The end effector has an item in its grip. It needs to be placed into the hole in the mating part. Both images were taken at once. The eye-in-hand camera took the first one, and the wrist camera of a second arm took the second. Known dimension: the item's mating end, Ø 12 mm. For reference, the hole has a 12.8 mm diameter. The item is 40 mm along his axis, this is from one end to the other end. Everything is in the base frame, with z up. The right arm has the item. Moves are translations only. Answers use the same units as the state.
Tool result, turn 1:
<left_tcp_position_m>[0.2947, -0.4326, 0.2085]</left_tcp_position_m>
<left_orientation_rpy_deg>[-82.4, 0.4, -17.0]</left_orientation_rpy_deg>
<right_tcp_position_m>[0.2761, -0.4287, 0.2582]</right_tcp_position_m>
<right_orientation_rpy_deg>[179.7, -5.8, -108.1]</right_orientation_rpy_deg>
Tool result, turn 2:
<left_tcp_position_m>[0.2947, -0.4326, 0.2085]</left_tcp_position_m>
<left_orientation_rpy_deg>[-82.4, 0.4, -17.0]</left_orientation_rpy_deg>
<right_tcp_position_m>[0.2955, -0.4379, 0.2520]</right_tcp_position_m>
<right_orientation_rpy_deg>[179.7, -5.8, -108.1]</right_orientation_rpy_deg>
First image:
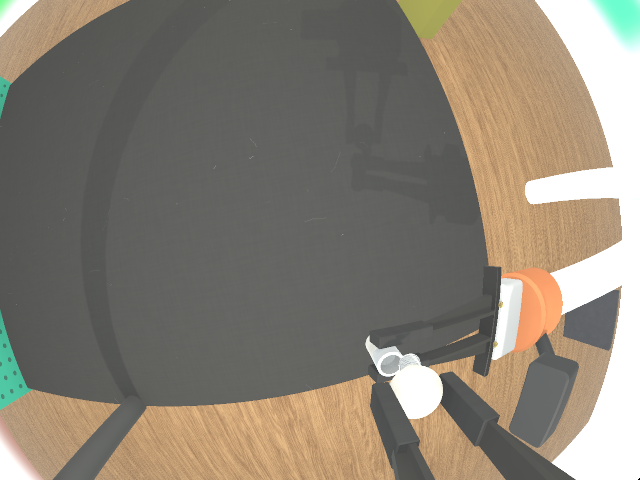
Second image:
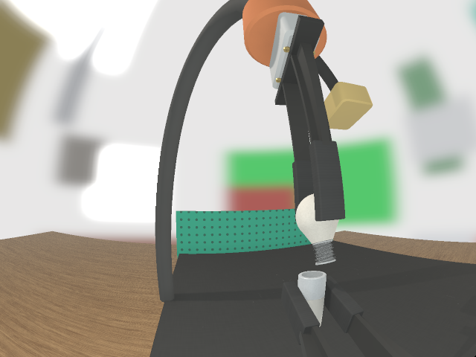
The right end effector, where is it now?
[0.2955, -0.4379, 0.2520]
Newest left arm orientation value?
[-82.4, 0.4, -17.0]
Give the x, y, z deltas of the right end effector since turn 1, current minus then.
[0.0194, -0.0092, -0.0062]
